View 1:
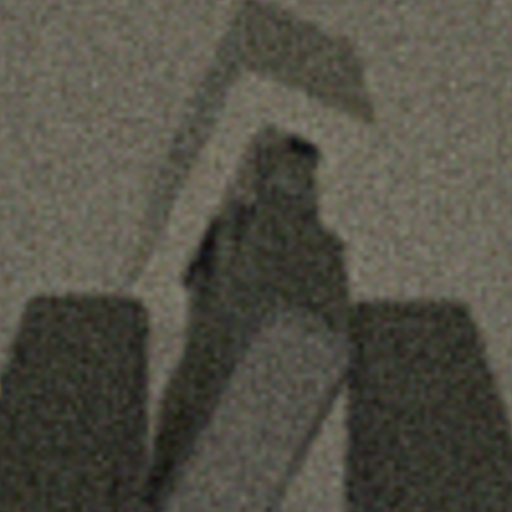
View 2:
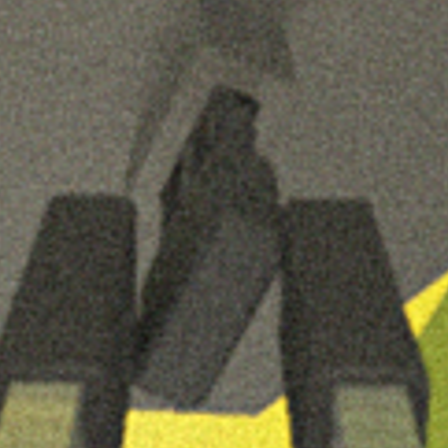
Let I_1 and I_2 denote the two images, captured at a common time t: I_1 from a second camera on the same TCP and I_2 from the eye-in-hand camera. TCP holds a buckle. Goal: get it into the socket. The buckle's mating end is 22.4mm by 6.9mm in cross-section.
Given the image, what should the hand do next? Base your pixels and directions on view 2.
It's lined up and straight, so guide it straight in.
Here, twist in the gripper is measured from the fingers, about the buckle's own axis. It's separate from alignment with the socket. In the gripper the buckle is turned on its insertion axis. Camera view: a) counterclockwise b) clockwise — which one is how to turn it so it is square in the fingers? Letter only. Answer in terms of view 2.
a
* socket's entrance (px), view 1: [250, 218]
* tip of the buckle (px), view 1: [252, 222]
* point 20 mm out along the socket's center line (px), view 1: [249, 297]
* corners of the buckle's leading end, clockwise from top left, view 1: [262, 139], [315, 163], [242, 302], [191, 280]
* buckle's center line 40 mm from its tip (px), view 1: [248, 407]
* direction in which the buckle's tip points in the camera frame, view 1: [0.02, -0.25, 0.97]
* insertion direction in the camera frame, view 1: [0.02, -0.26, 0.97]
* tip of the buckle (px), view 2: [207, 150]
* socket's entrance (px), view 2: [208, 152]
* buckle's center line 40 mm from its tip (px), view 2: [207, 288]
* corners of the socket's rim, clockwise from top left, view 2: [216, 81], [263, 102], [200, 221], [155, 201]
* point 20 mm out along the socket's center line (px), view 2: [208, 211]
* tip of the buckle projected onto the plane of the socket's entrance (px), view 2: [207, 150]
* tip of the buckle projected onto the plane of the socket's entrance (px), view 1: [252, 222]
